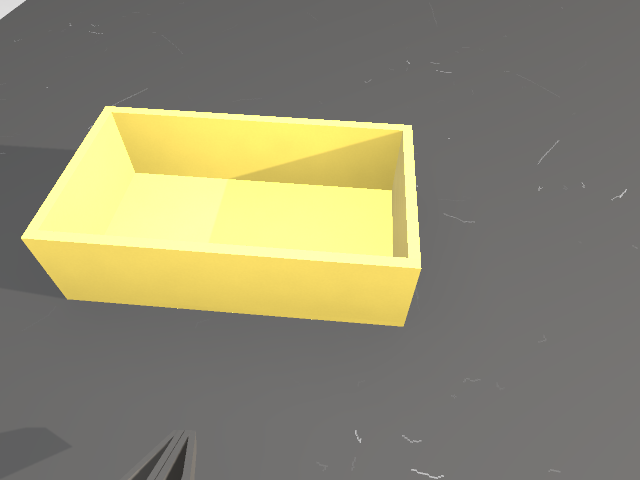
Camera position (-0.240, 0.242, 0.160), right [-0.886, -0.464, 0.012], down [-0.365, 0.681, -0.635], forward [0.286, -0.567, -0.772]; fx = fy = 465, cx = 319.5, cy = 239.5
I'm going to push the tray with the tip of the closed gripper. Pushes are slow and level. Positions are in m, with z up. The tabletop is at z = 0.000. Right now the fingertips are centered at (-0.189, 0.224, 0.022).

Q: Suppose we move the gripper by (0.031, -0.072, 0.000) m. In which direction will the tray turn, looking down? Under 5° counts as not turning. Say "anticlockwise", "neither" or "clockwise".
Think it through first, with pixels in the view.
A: The push goes from (185, 440) to (236, 231).
In the view, it goes mostly up.
The center of mass is at (246, 217). Projected to the push's height, it's at (244, 204).
The push's line passes through the center of mass.
Pushing up, through the center of mass, slides it with almost no turn.
Answer: neither

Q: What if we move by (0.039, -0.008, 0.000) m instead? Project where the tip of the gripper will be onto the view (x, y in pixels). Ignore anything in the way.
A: (102, 358)

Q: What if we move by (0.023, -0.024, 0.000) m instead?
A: (176, 337)

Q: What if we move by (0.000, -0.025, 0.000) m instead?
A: (235, 366)

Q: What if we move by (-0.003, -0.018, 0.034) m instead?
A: (210, 335)
